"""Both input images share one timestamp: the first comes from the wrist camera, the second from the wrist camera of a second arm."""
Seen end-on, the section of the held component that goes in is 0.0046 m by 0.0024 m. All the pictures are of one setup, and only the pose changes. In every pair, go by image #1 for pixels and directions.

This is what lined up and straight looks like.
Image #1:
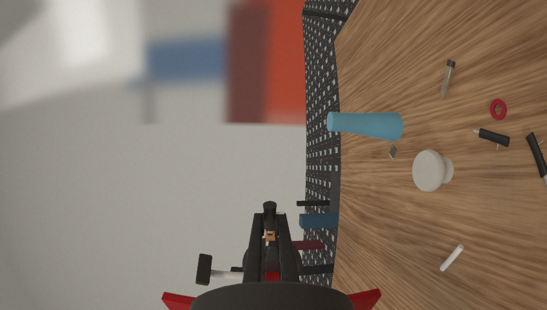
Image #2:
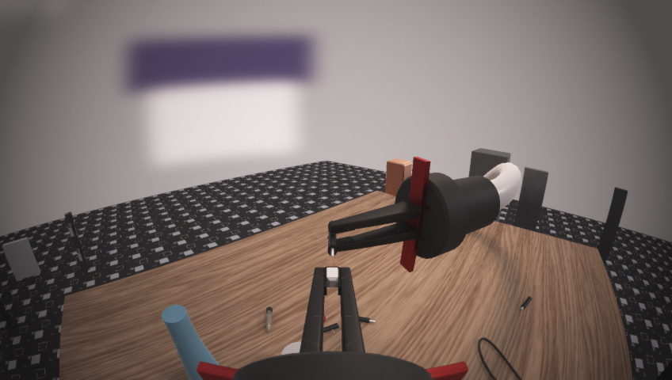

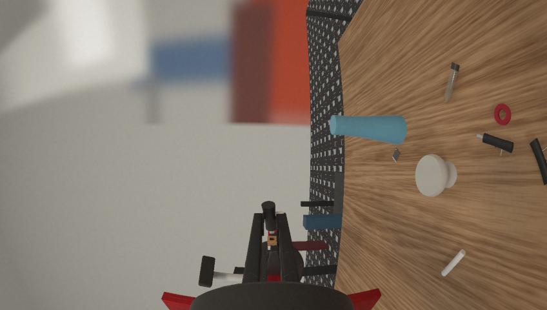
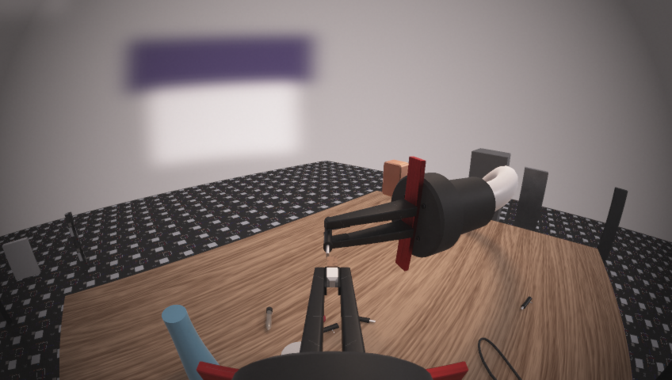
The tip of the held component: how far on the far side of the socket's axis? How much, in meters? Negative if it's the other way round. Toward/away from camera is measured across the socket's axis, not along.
0.0035

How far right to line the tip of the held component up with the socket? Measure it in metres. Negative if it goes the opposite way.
-0.0002

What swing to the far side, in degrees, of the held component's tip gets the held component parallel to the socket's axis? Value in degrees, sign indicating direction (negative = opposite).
0
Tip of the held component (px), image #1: [272, 232]
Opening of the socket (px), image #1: [272, 238]
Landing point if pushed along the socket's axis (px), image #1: [272, 235]
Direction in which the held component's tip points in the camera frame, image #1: [0.06, 0.73, 0.68]
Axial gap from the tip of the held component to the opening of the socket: 0.0076 m
